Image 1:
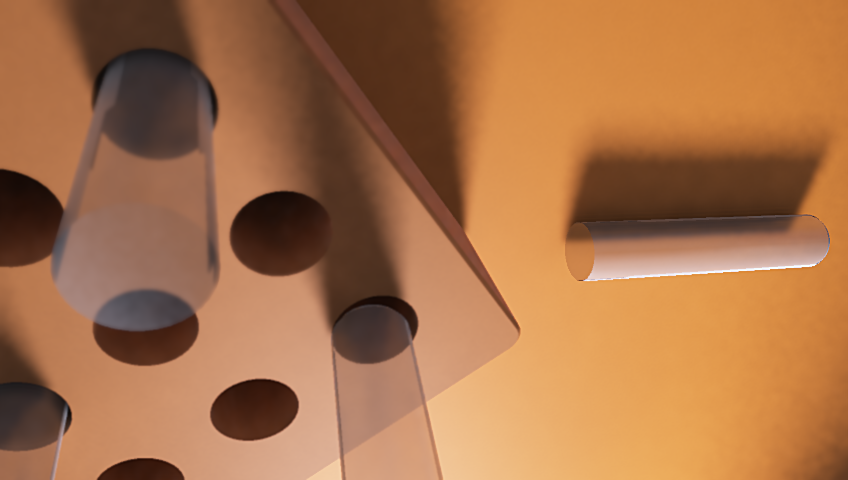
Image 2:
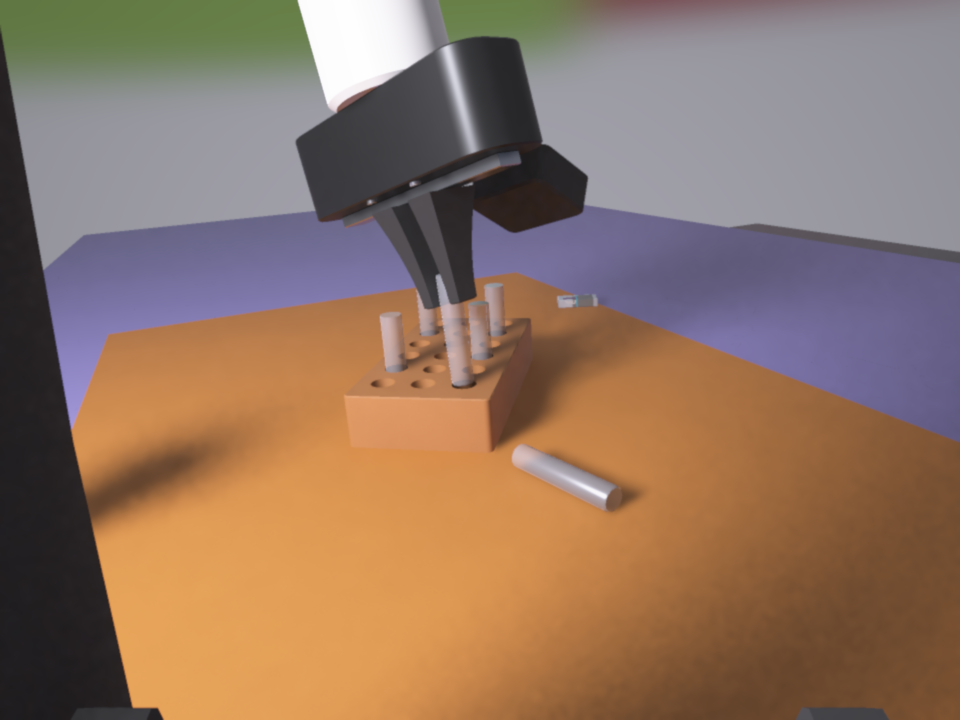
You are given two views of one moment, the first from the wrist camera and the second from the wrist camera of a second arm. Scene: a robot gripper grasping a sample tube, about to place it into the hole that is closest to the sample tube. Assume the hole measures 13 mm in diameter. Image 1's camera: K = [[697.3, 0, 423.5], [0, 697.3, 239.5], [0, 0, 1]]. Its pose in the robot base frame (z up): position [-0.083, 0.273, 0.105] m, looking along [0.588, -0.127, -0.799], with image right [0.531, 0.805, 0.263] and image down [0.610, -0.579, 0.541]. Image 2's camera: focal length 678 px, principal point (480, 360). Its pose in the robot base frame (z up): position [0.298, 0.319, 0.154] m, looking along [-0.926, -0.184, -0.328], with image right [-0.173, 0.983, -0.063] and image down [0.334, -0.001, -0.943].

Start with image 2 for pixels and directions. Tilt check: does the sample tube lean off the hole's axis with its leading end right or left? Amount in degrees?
3.9° right
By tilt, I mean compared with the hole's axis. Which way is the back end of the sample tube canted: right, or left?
It's canted left.
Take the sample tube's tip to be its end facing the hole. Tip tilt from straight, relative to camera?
4.4° toward the camera.
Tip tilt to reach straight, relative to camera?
4.4° away from the camera.
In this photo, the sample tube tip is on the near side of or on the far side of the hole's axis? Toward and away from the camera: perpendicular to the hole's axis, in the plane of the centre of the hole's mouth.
Far side
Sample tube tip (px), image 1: (370, 332)
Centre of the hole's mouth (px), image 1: (375, 330)
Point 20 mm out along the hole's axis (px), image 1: (409, 435)
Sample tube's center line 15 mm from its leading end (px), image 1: (381, 410)
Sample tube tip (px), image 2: (463, 382)
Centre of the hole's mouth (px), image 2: (464, 384)
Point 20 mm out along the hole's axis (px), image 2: (461, 347)
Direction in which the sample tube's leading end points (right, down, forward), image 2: [0.13, 0.96, 0.26]
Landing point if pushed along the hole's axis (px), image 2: (463, 383)
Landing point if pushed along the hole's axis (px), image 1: (369, 329)
